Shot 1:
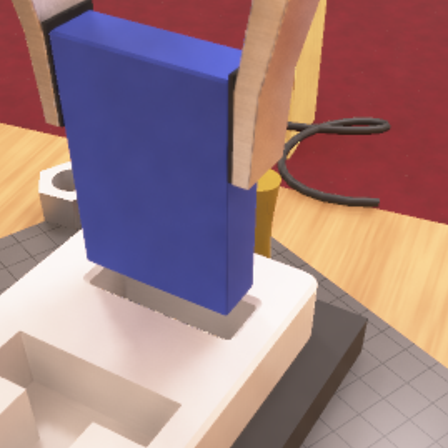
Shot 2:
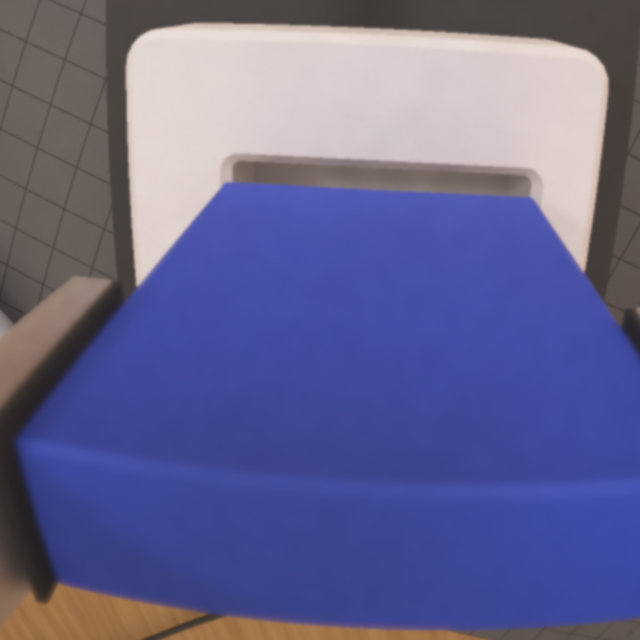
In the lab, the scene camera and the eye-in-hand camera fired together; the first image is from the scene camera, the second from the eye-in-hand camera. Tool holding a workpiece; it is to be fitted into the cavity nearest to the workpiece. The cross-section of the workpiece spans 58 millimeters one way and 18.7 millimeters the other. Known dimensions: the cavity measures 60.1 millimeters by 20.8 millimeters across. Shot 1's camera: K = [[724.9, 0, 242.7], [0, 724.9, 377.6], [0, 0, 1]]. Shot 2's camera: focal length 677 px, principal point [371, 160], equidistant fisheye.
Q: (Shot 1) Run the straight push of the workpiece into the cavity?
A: Yes. It's lined up and straight, so guide it straight in.
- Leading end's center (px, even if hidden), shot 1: [168, 274]
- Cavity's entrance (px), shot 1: [171, 290]
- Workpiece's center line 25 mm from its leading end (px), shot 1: [164, 214]
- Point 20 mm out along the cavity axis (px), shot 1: [168, 245]
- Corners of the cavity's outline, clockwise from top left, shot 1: [86, 278], [120, 248], [258, 302], [229, 337]
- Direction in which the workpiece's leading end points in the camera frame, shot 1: [-0.02, 0.68, 0.73]
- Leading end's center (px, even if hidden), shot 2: [376, 236]
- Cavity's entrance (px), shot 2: [379, 221]
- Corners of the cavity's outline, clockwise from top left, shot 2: [229, 162], [534, 178], [522, 275], [231, 260]
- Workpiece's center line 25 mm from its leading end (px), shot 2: [373, 293]
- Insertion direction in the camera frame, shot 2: [0.03, -0.24, 0.97]
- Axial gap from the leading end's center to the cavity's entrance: 7.6 mm
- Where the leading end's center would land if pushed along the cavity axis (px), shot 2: [377, 223]
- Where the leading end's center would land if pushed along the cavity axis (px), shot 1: [169, 290]
